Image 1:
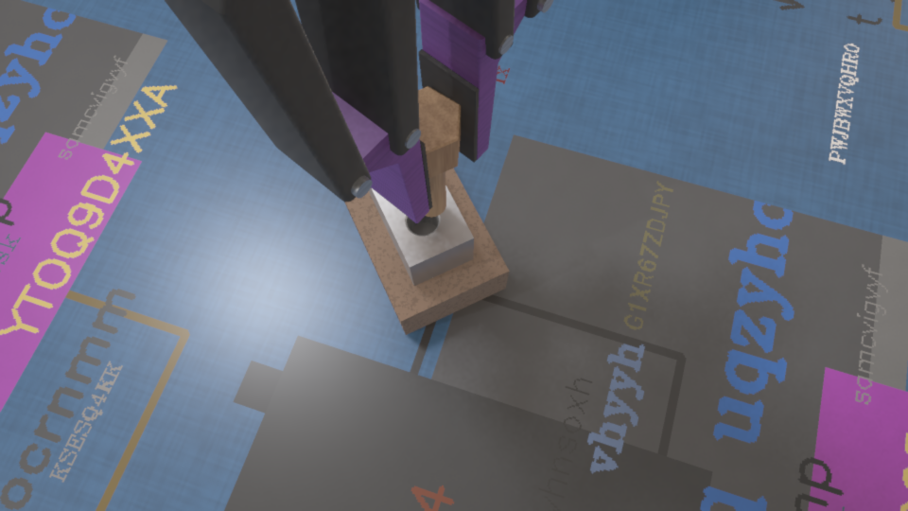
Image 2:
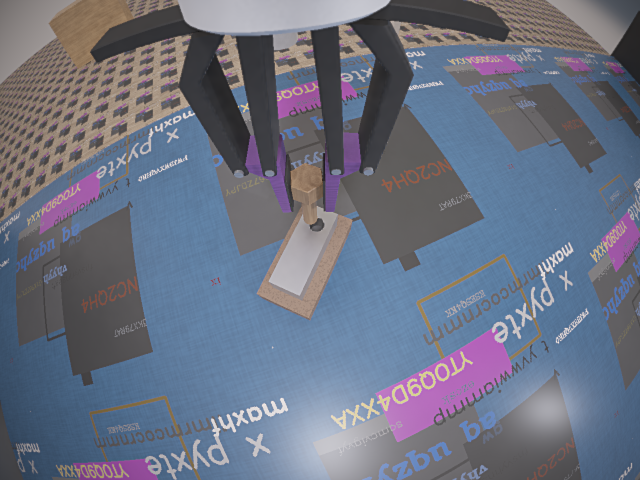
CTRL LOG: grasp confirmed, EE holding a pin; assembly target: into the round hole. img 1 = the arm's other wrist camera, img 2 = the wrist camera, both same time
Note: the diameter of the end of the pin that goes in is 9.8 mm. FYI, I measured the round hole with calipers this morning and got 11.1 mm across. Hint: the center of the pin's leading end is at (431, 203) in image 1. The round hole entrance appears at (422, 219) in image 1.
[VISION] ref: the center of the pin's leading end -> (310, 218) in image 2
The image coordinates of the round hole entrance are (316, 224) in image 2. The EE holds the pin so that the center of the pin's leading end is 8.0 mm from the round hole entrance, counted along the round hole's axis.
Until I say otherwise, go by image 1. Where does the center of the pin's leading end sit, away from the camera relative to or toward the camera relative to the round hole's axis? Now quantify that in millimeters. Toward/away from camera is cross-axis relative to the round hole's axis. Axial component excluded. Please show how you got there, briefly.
Image 1: leading end at (431, 203), round hole at (422, 219)
Image 2: leading end at (310, 218), round hole at (316, 224)
Let g be the gap along the axis, d the offset away from image 1's camera, and s the offset to the right in image 1
s ≈ 3.8 mm
In image 1 it looks 4.9 mm out along the axis: 0.41 g + 0.91 d - 0.02 s = 4.9
In image 2 it looks 4.6 mm out along the axis: 0.41 g - 0.64 d + 0.65 s = 4.6
Solving: g = 8.1 mm, d = 1.8 mm
So: Away, 1.8 mm

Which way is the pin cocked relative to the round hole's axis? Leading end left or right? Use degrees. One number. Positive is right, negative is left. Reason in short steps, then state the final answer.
Leading end at (431, 203)
50 mm back along its center line: (424, 122)
If it were straight, that would be at (422, 119)
The difference has a component of 2.0 px right
At about 3.91 px/mm, that's 2.0 / 3.91 = 0.5 mm
Its back end leans asin(0.5 / 50) = 1° that way, so its leading end points left
So: -1
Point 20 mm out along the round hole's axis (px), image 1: (418, 193)
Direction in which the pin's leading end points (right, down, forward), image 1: [0.00, 0.34, 0.94]
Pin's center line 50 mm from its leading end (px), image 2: (306, 178)
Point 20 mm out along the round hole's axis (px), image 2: (315, 212)
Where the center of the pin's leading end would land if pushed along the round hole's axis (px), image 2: (310, 222)
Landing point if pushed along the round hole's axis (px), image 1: (433, 213)

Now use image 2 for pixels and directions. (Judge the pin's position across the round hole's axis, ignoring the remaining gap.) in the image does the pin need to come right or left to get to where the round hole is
right

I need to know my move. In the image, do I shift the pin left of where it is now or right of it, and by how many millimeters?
Right of it, 4.0 mm
